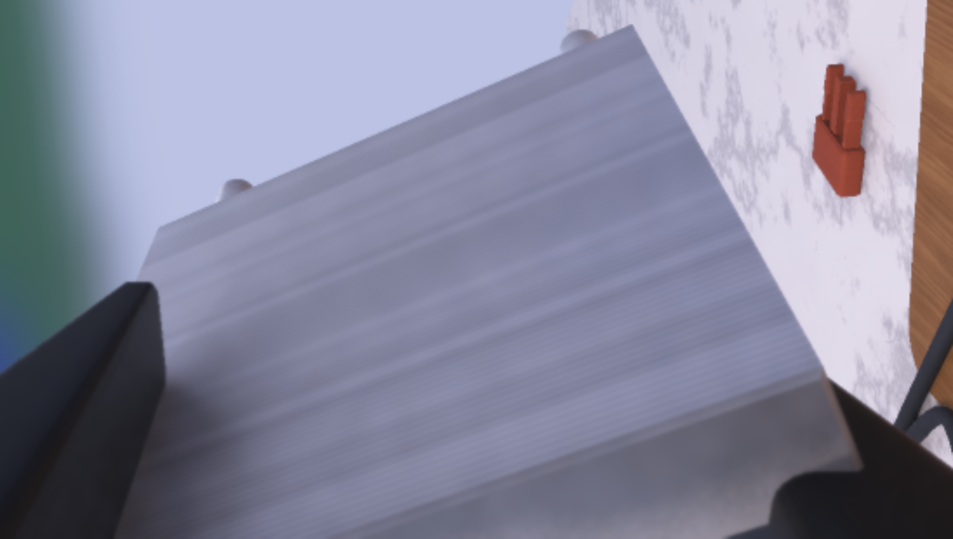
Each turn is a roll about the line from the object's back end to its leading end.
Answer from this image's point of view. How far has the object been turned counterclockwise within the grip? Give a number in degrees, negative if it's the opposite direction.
25
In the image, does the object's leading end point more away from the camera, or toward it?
away
